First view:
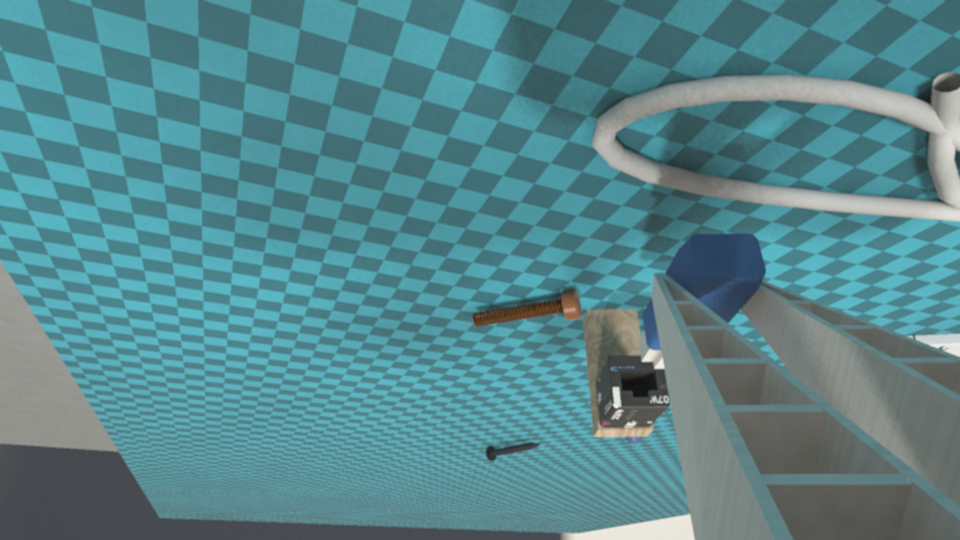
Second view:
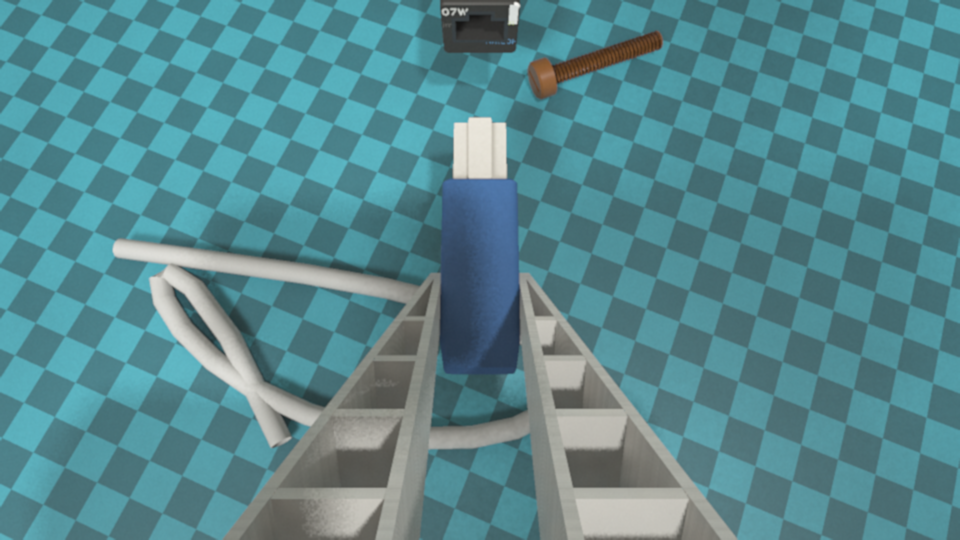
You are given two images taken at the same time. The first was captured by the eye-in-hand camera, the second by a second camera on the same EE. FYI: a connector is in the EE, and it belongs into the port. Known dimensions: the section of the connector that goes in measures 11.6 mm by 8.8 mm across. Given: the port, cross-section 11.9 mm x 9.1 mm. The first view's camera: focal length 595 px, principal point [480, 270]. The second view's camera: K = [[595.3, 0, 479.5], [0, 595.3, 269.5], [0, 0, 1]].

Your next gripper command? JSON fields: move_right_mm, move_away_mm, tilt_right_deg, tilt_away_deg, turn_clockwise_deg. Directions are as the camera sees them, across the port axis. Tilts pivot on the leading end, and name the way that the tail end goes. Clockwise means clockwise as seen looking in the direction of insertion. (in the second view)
{"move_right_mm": 0.0, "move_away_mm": 0.0, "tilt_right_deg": 0, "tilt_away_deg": 0, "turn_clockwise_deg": 0}
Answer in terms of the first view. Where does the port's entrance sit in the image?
[638, 380]
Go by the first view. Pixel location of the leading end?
[659, 350]
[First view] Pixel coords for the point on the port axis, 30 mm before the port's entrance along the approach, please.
[662, 347]
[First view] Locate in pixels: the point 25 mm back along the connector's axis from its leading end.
[685, 315]
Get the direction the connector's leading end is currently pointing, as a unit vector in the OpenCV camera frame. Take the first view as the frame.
[0.01, 0.48, 0.88]
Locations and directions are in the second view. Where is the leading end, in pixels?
[480, 129]
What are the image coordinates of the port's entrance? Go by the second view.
[480, 30]
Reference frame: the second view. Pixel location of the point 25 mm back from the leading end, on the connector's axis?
[480, 230]
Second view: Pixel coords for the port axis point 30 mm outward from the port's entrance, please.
[480, 139]
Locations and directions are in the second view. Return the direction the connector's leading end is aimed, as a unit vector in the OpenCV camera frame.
[0.00, -0.96, 0.29]
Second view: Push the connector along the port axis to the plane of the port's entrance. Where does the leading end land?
[480, 30]
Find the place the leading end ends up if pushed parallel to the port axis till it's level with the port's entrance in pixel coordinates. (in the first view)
[638, 380]
